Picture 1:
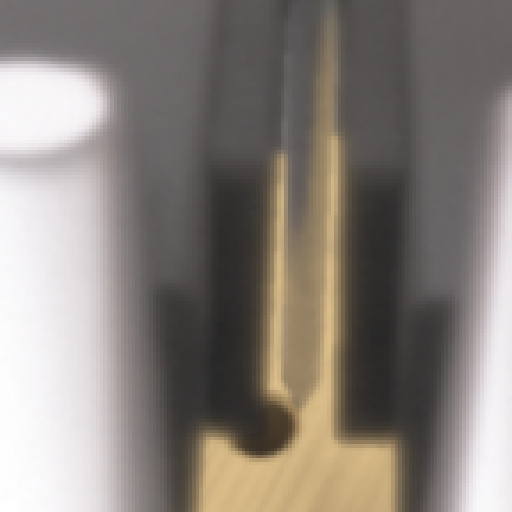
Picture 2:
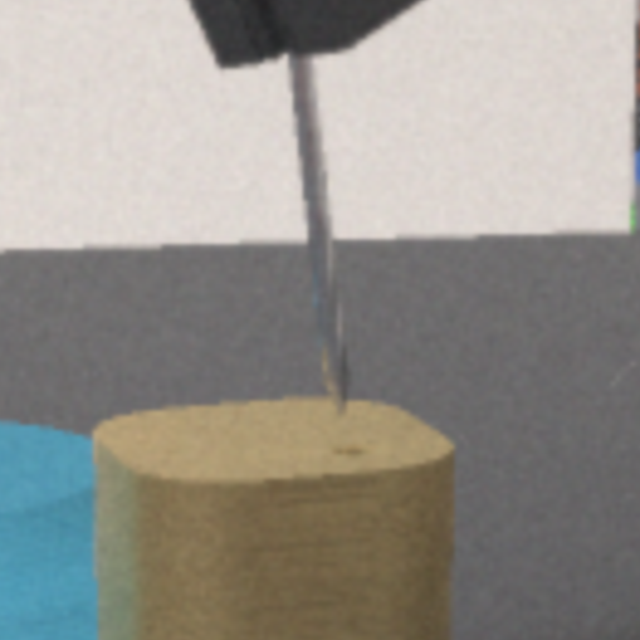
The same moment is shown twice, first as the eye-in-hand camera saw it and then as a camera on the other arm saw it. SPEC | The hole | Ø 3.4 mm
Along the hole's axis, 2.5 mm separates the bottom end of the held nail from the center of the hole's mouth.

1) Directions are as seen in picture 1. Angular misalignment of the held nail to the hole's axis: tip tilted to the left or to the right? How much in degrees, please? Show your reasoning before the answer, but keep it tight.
Tip at [300, 408]
20 mm back along its center line: [308, 171]
If it were straight, that would be at [245, 181]
The difference has a component of 63.4 px to the right
At about 22.17 px/mm, that's 63.4 / 22.17 = 2.9 mm
Its back end leans asin(2.9 / 20) = 8° that way, so its tip points to the left
Answer: 8 degrees left

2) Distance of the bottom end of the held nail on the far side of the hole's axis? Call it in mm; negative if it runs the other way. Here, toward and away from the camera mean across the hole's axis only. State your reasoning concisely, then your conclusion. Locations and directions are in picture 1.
Picture 1: tip at [300, 408], hole at [261, 424]
Picture 2: tip at [341, 417], hole at [353, 450]
Let g be the gap along the axis, d the offset away from picture 1's camera, and s the offset to the right in picture 1
s ≈ 2.1 mm
In picture 1 it looks 0.3 mm out along the axis: 0.51 g + 0.86 d - 0.01 s = 0.3
In picture 2 it looks 2.9 mm out along the axis: 0.98 g - 0.18 d + 0.12 s = 2.9
Solving: g = 2.5 mm, d = -1.1 mm
Answer: -1.1
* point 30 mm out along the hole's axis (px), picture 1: [167, 71]
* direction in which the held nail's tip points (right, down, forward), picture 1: [0.02, 0.67, 0.74]
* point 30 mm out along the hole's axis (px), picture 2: [354, 105]
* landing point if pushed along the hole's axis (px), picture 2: [341, 445]
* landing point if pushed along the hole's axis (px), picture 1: [306, 433]

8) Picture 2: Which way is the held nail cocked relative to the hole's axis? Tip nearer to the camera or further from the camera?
nearer

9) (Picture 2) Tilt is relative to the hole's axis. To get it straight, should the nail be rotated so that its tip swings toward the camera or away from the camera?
Away from the camera
